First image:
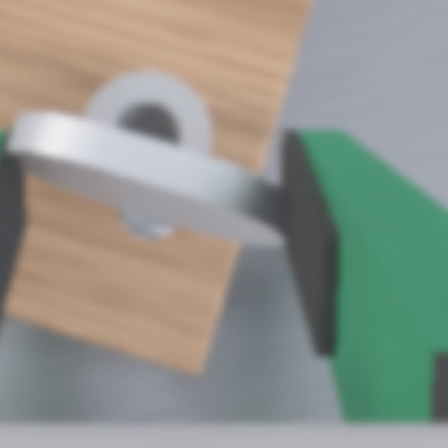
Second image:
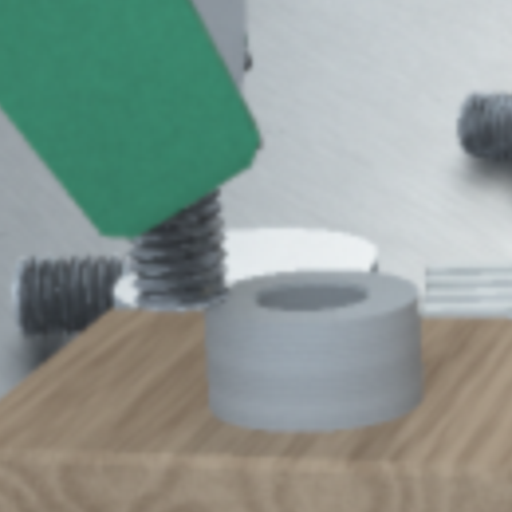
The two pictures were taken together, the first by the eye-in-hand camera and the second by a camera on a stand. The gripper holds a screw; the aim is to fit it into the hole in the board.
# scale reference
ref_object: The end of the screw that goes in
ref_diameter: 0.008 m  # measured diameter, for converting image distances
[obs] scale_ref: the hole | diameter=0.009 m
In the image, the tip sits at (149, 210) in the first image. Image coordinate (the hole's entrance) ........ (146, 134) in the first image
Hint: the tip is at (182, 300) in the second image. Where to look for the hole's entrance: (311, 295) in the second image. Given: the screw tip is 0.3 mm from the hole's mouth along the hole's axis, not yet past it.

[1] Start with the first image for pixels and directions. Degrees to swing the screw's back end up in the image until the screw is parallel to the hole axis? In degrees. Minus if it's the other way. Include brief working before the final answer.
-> Tip at (149, 210)
30 mm back along its center line: (149, 167)
If it were straight, that would be at (148, 159)
The difference has a component of 8.2 px down in the image
At about 8.9 px/mm, that's 8.2 / 8.9 = 0.9 mm
Its back end leans asin(0.9 / 30) = 2° that way, so its tip points up in the image
Answer: 2
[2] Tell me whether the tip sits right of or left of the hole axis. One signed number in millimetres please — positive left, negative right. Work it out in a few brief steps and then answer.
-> Tip at (149, 210), hole at (146, 134)
Gap along the axis ≈ 0.3 mm
Pushed straight in, it lands at (149, 210)
Its miss has a component of 2.8 px right
Scale that way ≈ 7.58 px/mm
Offset = 2.8 / 7.58 = 0.4 mm
Answer: -0.4
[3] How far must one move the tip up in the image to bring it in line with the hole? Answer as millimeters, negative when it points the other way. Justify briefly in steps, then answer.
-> Tip at (149, 210), hole at (146, 134)
Gap along the axis ≈ 0.3 mm
Pushed straight in, it lands at (149, 210)
Its miss has a component of 76.3 px down in the image
Scale that way ≈ 7.41 px/mm
Offset = 76.3 / 7.41 = 10.3 mm
Answer: 10.3
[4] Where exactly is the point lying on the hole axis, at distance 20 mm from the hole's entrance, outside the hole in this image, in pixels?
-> (145, 93)
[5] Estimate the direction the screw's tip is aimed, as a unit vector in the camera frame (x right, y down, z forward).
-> [0.00, 0.21, 0.98]
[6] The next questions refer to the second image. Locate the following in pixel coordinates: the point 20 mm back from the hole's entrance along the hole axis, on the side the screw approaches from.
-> (298, 47)
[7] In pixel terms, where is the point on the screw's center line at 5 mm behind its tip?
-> (176, 239)
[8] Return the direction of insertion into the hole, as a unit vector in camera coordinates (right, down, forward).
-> [0.04, 0.95, 0.31]
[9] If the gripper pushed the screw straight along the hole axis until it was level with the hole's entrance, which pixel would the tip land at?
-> (182, 303)
